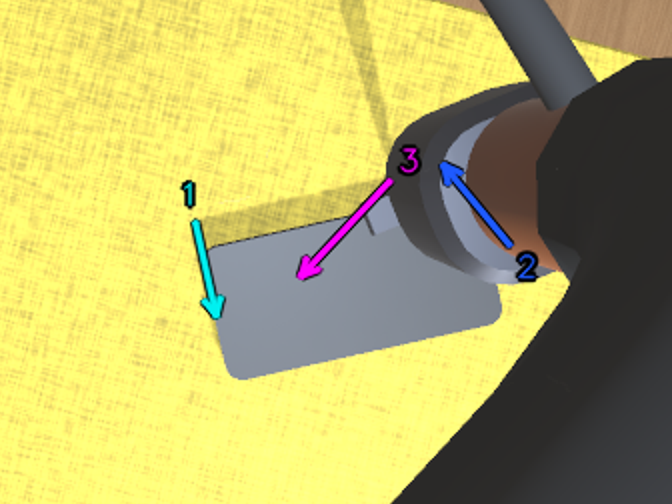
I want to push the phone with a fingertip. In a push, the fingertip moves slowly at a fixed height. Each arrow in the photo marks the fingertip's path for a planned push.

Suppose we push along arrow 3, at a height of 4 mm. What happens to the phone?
It slides, and turns counterclockwise by about 15° (seen from above).
